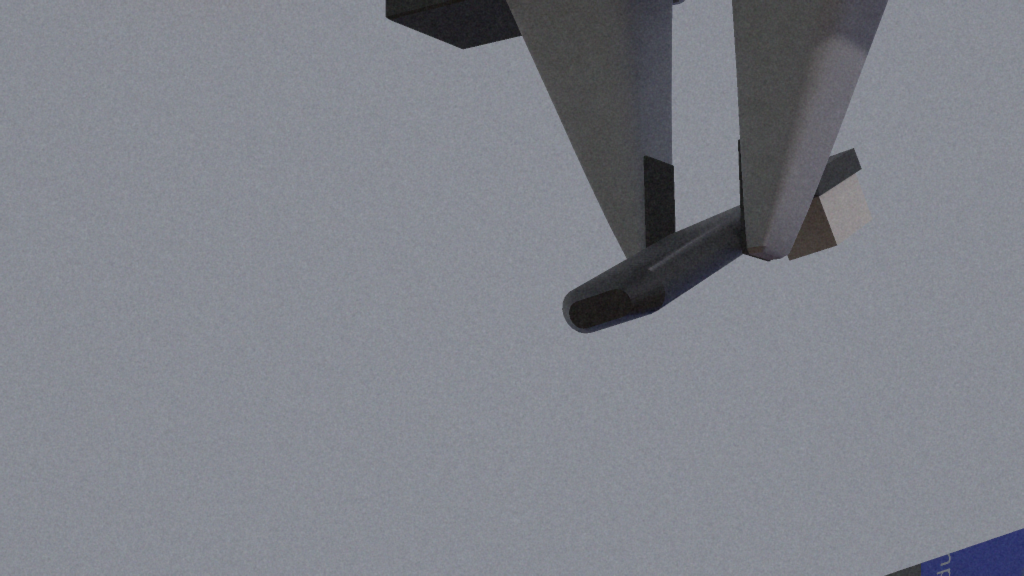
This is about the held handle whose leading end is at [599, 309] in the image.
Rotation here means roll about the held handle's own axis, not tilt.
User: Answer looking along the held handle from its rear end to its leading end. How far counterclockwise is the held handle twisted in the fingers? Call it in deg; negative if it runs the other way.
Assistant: -9.2
